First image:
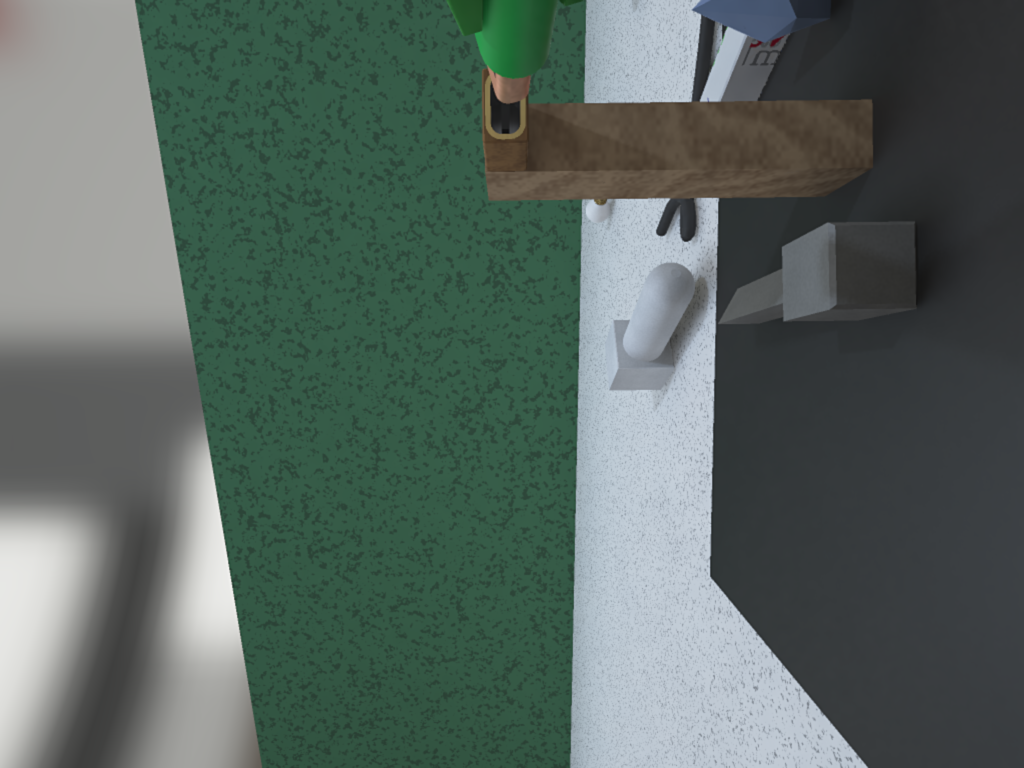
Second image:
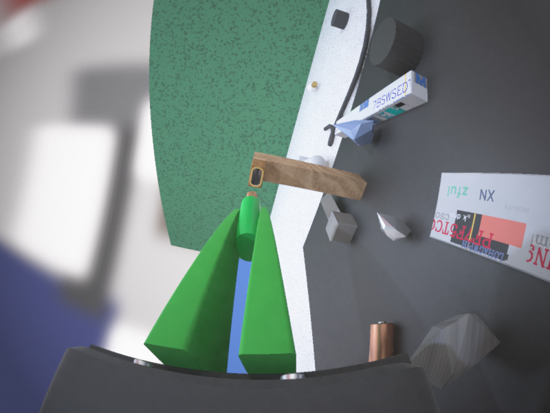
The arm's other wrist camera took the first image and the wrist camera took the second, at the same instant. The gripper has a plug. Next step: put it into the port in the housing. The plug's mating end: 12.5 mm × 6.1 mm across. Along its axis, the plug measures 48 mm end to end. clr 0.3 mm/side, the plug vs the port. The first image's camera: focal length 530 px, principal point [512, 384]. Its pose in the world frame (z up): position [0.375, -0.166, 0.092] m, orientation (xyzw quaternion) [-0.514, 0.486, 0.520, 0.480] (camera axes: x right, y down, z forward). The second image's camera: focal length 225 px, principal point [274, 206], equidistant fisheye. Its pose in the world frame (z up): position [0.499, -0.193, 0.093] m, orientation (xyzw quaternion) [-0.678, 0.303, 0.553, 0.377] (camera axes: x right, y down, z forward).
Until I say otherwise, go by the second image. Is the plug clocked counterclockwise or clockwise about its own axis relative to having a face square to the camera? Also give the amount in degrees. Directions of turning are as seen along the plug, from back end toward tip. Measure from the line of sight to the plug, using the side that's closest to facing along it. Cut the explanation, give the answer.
12 degrees counterclockwise
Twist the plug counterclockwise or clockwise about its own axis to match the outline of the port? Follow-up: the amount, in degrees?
16 degrees clockwise
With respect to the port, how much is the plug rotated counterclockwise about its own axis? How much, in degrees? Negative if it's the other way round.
16
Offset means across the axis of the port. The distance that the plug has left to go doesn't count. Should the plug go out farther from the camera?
No
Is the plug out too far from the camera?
Yes
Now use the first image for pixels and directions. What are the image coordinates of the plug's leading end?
[505, 68]
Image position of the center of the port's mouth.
[505, 104]
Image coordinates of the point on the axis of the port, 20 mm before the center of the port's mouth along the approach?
[503, 47]
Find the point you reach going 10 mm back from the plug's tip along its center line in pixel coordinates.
[507, 30]
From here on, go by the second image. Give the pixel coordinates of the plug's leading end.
[252, 199]
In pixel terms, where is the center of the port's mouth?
[256, 177]
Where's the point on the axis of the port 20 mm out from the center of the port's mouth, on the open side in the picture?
[254, 188]
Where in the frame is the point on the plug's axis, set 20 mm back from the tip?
[251, 216]
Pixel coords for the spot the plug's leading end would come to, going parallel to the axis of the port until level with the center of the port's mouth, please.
[255, 185]
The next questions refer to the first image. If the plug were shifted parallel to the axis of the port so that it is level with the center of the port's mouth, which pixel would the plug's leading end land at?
[506, 133]
